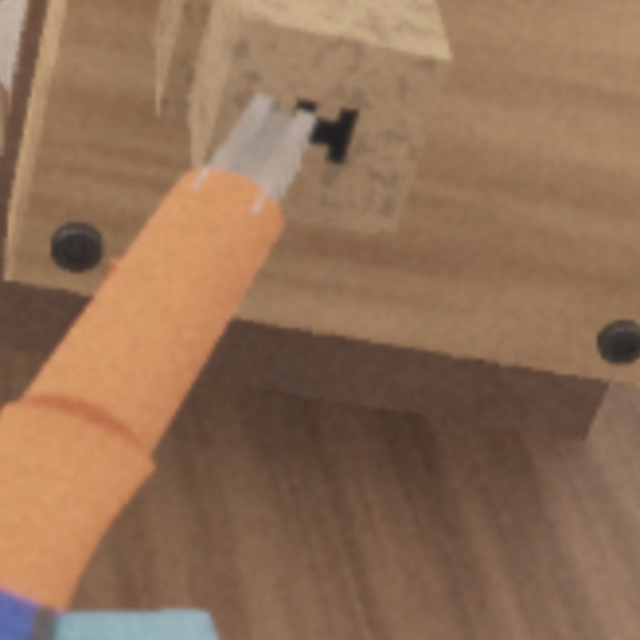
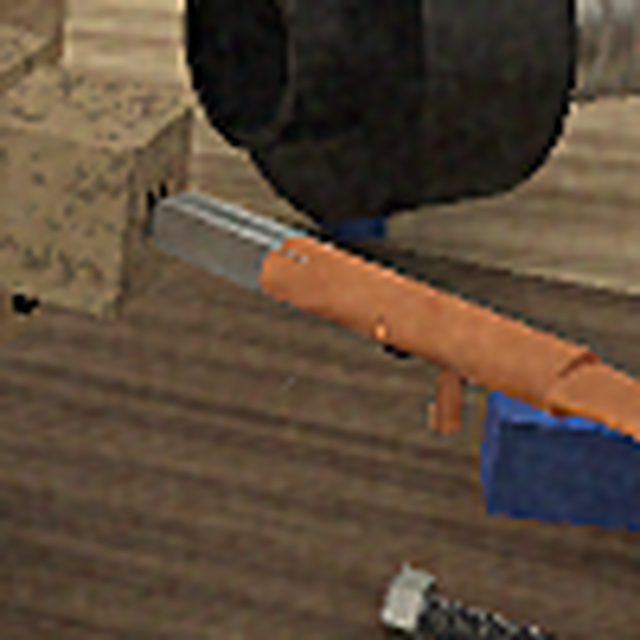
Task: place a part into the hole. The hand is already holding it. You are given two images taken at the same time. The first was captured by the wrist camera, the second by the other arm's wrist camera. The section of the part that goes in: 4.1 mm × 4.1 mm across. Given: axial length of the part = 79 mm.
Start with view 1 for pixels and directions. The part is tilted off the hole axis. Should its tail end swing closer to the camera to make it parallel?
no

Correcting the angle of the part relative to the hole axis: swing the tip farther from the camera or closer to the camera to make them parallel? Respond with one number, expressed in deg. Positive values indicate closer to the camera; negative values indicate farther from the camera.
9

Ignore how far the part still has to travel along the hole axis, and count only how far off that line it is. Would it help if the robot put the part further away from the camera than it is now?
Yes

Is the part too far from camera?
No

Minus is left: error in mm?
-2.4 mm

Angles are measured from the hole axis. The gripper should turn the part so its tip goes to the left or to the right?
So the tip goes to the left.

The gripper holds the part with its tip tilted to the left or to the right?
The tip is tilted to the right.

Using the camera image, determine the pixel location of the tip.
[284, 122]

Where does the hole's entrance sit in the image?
[321, 132]

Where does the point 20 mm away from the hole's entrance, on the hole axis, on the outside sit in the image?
[347, 300]

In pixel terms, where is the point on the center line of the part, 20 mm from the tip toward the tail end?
[197, 256]

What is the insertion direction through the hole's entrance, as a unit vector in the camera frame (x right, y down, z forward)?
[-0.13, -0.62, 0.77]

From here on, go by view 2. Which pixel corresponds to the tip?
[161, 213]

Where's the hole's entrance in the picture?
[156, 208]

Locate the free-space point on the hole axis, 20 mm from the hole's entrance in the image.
[383, 265]

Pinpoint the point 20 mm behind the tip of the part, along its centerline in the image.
[354, 293]

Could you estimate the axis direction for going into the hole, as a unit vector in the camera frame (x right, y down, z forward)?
[-0.93, -0.17, 0.34]

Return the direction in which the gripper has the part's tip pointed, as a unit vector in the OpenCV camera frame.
[-0.75, -0.20, 0.63]

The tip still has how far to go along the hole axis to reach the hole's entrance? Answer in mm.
1.6 mm

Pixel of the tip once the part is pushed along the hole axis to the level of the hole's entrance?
[143, 208]

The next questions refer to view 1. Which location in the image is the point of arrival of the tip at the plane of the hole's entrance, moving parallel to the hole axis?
[282, 111]
